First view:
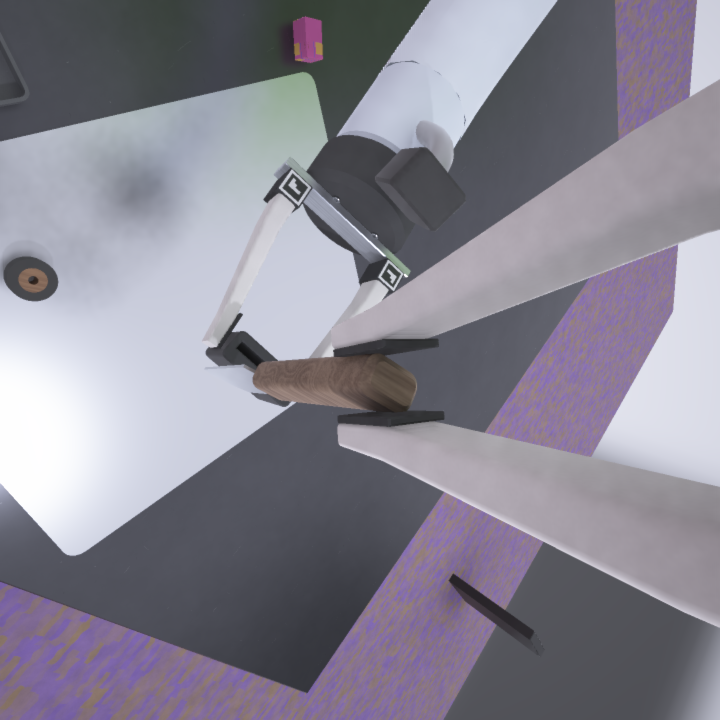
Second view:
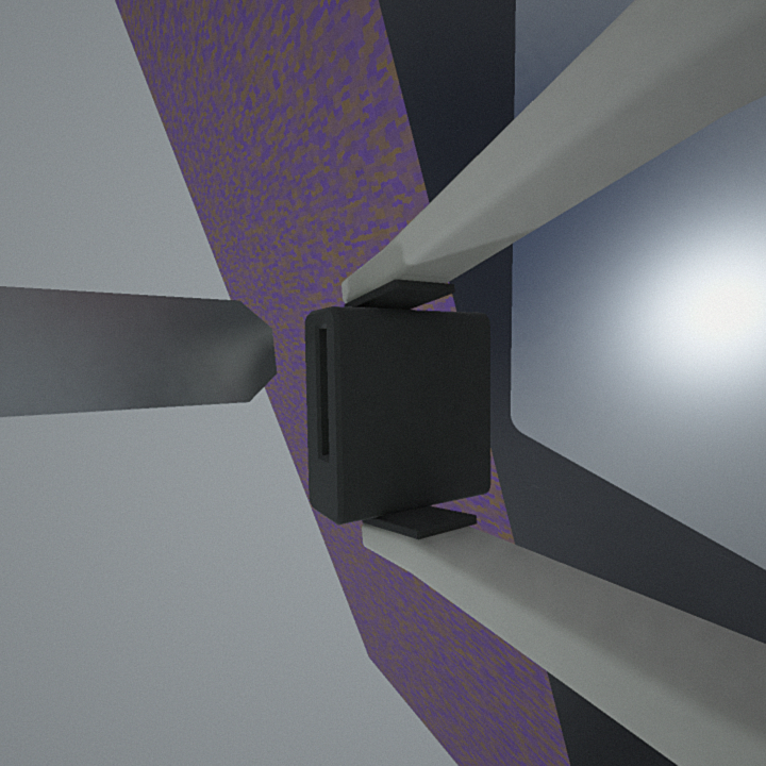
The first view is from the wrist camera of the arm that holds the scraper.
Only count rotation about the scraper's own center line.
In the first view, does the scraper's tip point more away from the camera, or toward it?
away

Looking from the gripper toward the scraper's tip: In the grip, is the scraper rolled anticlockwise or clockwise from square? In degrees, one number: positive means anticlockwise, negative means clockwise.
-30

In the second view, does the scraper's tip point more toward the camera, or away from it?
away
